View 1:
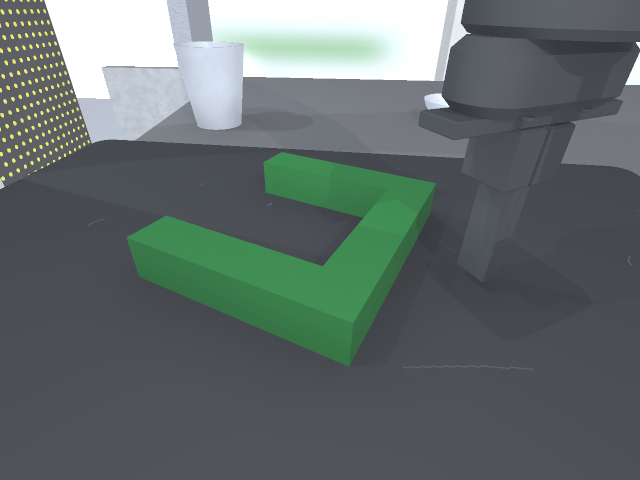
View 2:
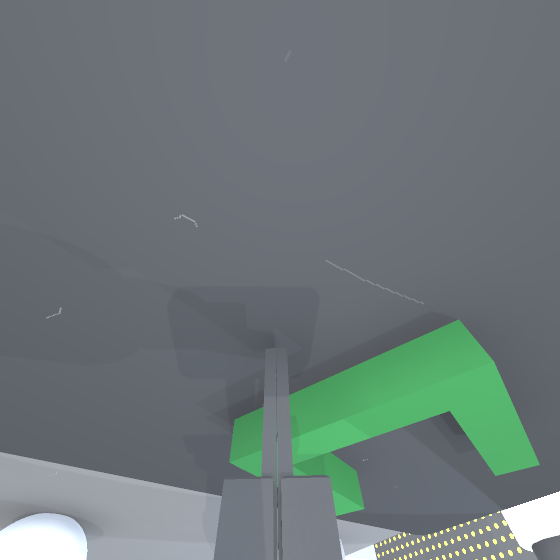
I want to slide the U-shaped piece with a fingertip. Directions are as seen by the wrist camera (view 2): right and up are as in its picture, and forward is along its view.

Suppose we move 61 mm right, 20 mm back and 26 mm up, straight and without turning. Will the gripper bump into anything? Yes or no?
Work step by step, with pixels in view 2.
Path of the gripper's tip: (276, 358) to (422, 310)
Height above the table: 6 mm to 9 mm
Nothing is in the way.
Answer: No

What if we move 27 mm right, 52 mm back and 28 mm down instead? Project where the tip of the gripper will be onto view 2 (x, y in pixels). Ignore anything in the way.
(365, 501)

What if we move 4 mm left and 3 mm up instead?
(267, 351)
